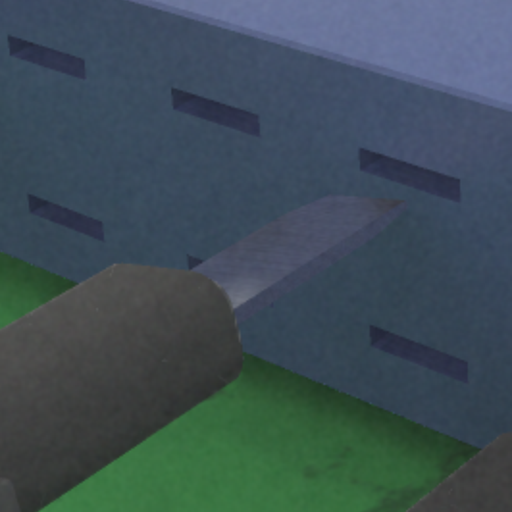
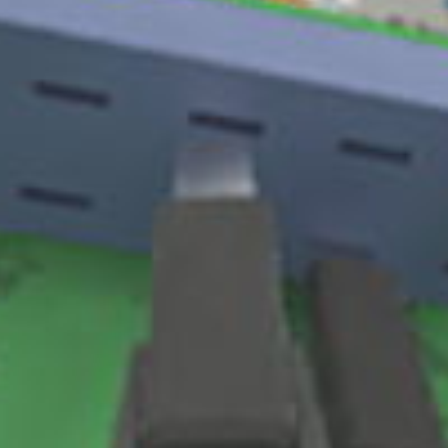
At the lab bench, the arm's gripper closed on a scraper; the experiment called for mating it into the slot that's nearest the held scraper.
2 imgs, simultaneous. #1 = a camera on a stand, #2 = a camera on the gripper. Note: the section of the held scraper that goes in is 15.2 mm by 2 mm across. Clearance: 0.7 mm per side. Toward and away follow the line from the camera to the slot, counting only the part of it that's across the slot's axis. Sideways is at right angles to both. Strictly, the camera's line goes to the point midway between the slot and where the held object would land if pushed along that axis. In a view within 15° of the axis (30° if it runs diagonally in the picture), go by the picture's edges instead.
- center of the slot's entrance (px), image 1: [409, 174]
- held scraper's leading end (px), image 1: [367, 201]
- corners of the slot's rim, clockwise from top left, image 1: [358, 147], [460, 179], [461, 203], [360, 170]
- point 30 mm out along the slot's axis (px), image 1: [249, 273]
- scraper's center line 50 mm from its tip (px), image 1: [74, 382]
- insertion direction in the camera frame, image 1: [0.60, -0.30, 0.74]
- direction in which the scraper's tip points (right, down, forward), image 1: [0.60, -0.30, 0.74]
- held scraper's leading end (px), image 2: [212, 141]
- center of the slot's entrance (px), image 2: [226, 123]
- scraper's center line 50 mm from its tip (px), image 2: [215, 274]
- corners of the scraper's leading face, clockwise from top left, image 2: [182, 139], [243, 138], [243, 142], [182, 143]
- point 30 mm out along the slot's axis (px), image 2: [229, 192]
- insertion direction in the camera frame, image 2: [-0.02, -0.53, 0.85]
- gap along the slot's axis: 5.3 mm
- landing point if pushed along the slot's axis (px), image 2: [212, 130]
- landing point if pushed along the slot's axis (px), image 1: [394, 184]
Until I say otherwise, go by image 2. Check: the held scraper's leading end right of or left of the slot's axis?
left
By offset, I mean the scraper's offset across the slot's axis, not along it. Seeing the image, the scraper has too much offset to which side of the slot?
The left
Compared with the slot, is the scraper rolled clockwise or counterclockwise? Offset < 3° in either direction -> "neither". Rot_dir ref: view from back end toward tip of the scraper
counterclockwise
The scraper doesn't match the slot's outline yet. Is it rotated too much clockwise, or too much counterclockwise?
It's rotated too much counterclockwise.
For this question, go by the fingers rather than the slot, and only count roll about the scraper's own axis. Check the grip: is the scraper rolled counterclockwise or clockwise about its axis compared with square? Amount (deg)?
0.0°
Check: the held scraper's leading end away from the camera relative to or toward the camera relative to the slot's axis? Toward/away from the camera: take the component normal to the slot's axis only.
away
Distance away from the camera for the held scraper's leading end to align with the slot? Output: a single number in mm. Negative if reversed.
-1.5
